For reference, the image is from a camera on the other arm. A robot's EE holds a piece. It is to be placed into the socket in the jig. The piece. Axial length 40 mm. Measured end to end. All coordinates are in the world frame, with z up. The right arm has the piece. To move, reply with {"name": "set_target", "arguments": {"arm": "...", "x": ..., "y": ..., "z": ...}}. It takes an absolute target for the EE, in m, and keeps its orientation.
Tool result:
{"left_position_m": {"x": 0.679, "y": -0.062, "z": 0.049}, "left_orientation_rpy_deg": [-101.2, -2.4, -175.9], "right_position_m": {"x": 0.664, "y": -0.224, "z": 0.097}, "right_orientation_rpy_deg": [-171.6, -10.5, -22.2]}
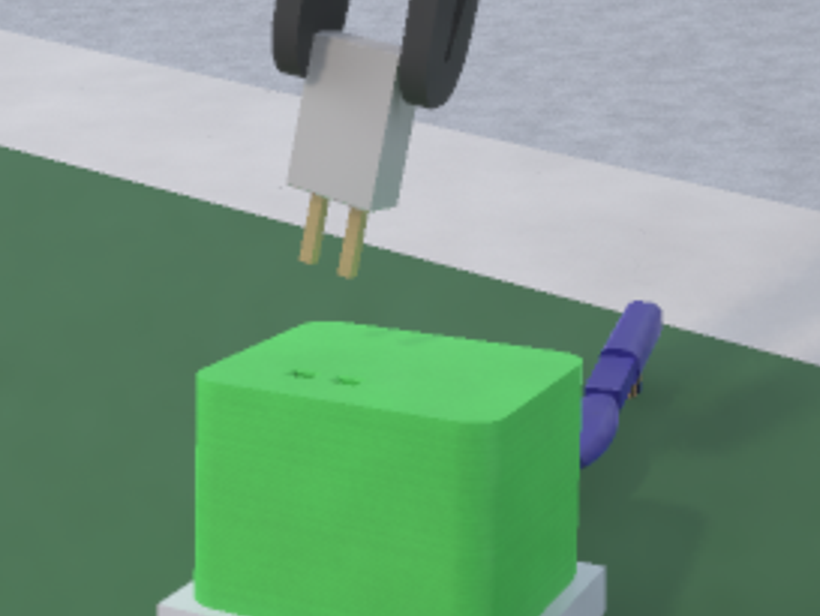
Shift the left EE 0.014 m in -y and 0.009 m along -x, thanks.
{"name": "set_target", "arguments": {"arm": "left", "x": 0.670, "y": -0.076, "z": 0.049}}
